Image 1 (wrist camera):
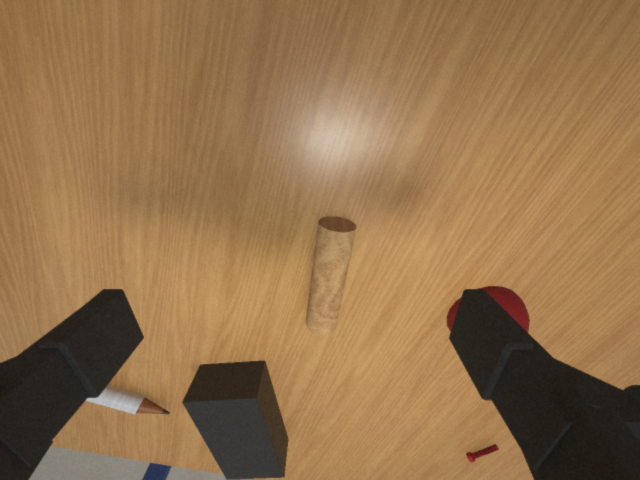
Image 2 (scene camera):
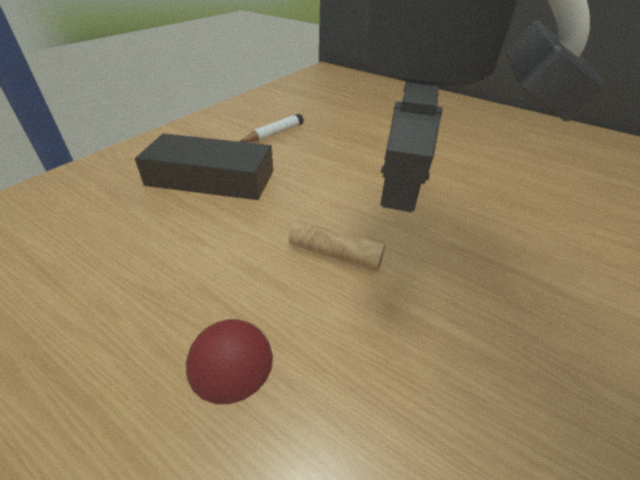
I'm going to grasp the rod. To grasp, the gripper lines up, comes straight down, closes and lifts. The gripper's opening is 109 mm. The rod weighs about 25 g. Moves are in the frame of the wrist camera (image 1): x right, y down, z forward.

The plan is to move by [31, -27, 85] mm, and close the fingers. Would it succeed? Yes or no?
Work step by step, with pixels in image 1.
Open fingertips: [271, 237] and [434, 236]
Their height above the table: 9 mm
Way in: clear.
The fingers overlap it by 16 mm from their tips.
Width at the pads: 29 mm
Once gripped, the pads press on it head-on.
Weight: about 25 g
Center of mass: [328, 278], 32 mm horizontally from the middle of where it's gripped
The pads can hold that.
Answer: Yes

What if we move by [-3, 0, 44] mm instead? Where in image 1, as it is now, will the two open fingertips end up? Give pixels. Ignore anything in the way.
[191, 289] and [404, 289]

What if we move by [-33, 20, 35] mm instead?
[119, 335] and [347, 336]

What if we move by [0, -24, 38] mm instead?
[190, 243] and [413, 242]

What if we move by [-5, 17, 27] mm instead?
[166, 334] and [410, 335]

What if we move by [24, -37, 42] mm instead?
[242, 216] and [458, 215]

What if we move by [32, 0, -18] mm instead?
[205, 333] and [611, 334]

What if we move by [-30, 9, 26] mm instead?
[110, 317] and [356, 317]
